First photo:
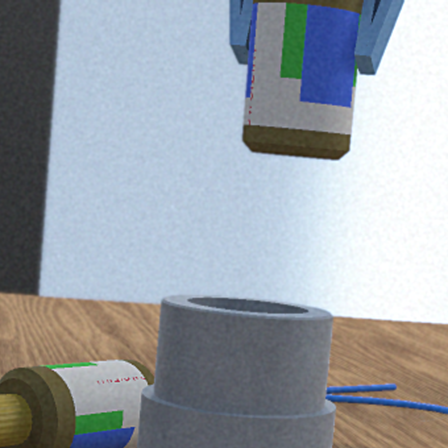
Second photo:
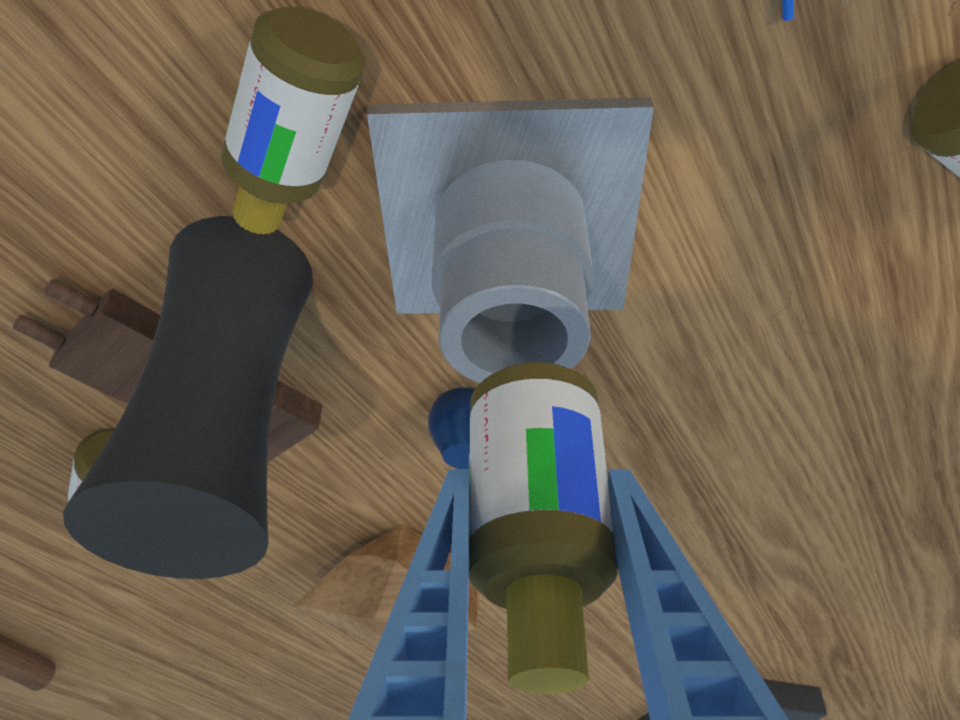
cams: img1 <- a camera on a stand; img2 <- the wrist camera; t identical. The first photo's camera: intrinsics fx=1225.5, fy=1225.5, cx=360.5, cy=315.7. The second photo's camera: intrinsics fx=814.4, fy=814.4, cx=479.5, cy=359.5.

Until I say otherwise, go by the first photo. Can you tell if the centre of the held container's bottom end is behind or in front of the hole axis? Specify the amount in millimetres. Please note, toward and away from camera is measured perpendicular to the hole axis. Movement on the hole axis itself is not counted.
Behind, 16 mm
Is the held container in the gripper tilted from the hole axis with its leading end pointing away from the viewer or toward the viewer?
Away
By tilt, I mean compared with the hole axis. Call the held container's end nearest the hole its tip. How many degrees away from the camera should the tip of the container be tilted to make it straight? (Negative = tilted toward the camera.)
-1.7°
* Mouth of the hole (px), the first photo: (248, 305)
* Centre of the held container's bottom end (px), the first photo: (295, 156)
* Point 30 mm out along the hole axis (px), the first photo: (263, 132)
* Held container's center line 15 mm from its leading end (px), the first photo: (302, 75)
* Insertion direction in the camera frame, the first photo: [-0.10, 0.99, 0.10]
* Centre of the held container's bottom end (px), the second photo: (533, 393)
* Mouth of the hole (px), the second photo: (514, 341)
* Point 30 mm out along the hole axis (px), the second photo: (519, 468)
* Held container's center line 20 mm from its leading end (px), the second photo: (539, 503)
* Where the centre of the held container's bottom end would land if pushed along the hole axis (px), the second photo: (527, 278)
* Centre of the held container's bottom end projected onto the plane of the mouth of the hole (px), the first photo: (281, 299)
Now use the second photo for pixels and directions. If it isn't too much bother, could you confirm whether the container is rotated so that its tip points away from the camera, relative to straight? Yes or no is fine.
No
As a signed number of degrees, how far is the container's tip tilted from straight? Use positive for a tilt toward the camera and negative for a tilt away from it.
+1.7°
